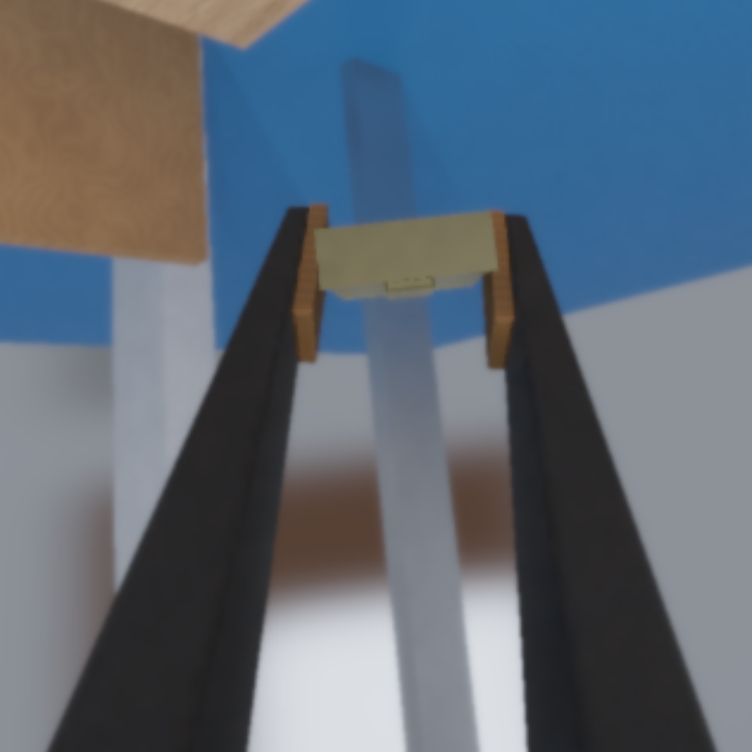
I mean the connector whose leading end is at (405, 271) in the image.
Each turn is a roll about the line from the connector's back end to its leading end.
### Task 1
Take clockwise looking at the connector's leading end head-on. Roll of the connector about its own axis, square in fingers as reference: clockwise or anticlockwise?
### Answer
clockwise
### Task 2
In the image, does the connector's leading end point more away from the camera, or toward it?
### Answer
away
